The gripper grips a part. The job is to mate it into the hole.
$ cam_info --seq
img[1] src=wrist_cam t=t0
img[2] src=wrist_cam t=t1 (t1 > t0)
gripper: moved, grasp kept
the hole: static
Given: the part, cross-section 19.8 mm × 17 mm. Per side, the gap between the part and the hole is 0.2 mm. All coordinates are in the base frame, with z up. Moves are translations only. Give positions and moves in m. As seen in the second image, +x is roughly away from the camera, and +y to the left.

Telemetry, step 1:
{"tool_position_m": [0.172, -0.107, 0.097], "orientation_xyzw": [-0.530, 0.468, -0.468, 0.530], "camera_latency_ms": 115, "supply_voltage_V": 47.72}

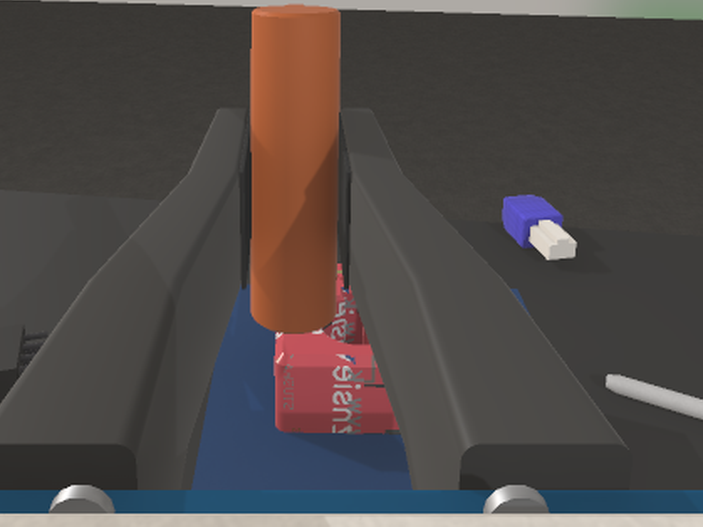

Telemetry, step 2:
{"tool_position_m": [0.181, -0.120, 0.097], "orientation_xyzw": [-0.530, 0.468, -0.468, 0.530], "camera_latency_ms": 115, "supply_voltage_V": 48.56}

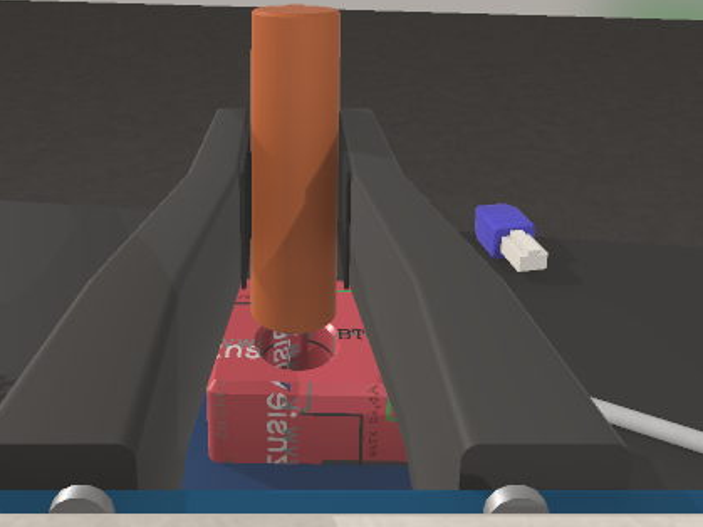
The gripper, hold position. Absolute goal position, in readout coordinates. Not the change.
[0.181, -0.120, 0.097]
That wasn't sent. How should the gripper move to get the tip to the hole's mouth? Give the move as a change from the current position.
[0.013, 0.001, -0.016]
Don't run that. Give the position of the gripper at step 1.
[0.172, -0.107, 0.097]
